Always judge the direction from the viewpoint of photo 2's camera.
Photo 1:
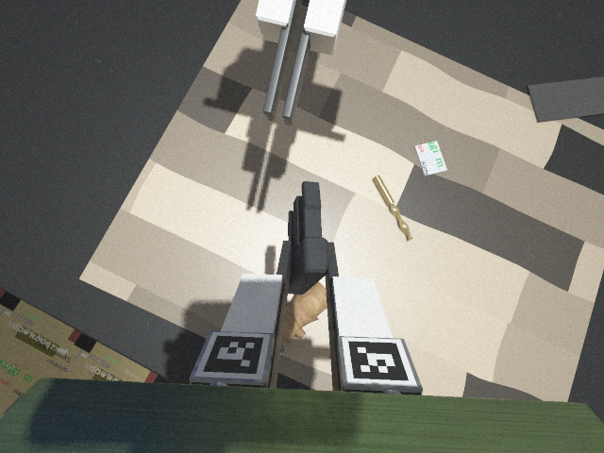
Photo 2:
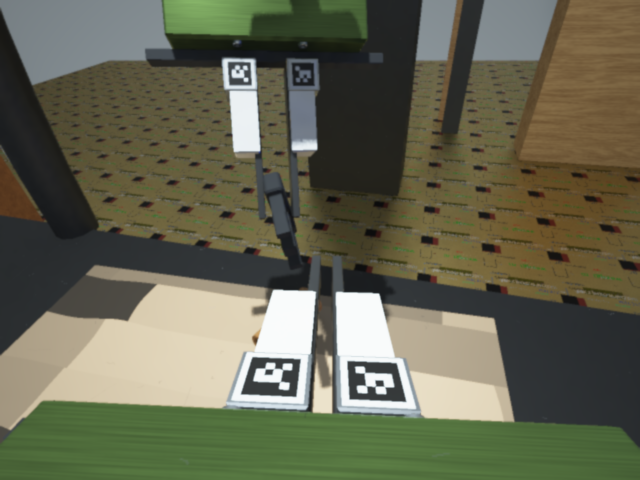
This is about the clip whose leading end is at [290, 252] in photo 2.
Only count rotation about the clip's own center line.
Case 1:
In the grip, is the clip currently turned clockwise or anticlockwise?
anticlockwise
